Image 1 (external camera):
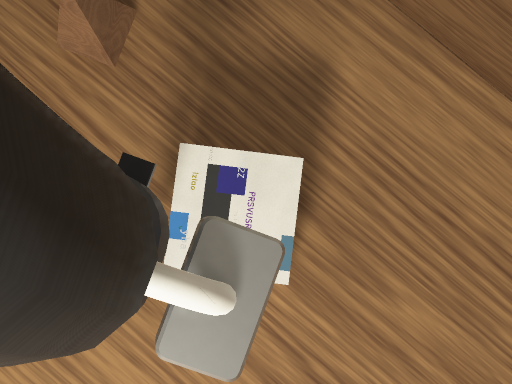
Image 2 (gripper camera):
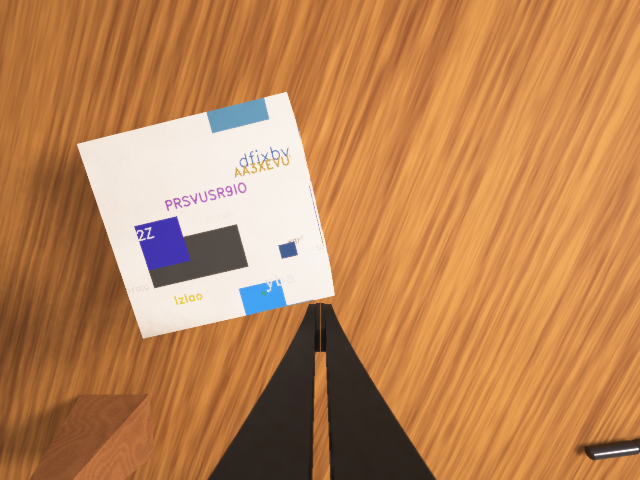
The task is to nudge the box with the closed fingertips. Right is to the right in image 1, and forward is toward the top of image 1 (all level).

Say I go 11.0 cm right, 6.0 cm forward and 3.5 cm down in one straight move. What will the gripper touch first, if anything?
The box
